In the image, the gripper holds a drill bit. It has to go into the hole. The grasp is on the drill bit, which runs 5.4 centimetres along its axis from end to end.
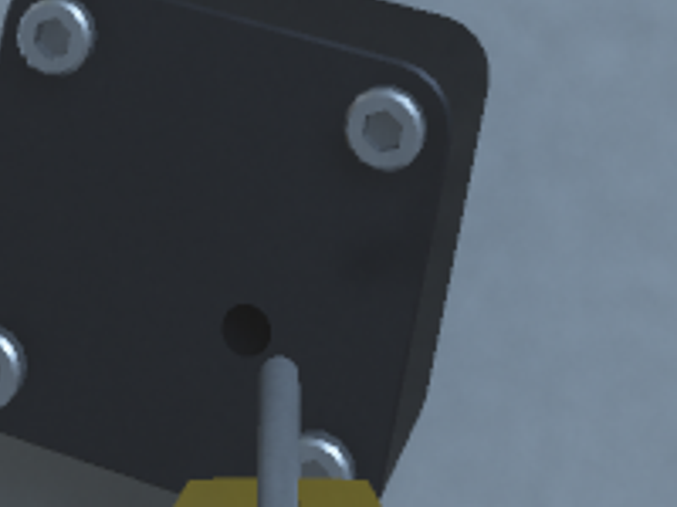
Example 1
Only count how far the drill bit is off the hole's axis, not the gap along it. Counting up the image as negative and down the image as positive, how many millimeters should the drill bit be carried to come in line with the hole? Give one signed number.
+1.6 mm
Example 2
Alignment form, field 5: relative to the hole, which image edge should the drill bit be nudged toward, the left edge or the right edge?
Left edge
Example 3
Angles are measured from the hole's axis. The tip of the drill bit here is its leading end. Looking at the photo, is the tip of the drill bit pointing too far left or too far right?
It's pointing too far left.
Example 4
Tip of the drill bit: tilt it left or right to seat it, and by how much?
Right by 14°
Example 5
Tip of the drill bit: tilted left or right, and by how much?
Left by 14°
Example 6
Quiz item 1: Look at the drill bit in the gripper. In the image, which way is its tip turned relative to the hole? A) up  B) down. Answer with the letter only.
A
